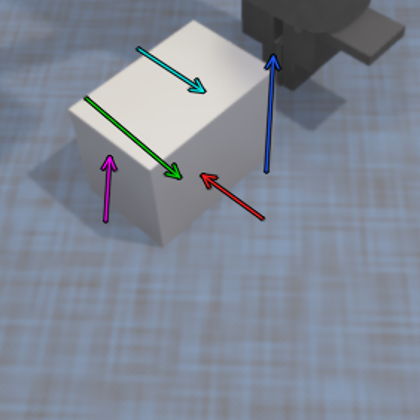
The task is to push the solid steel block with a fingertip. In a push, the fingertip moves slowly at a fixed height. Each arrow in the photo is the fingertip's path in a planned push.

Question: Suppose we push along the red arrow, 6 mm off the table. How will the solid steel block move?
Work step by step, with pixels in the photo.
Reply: The push goes from (262, 218) to (202, 175).
In the photo, it goes mostly left.
The center of mass is at (178, 131). Projected to the push's height, it's at (182, 160).
The push's line passes through the center of mass.
Pushing left, through the center of mass, slides it with almost no turn.
Answer: It slides along with almost no turn.
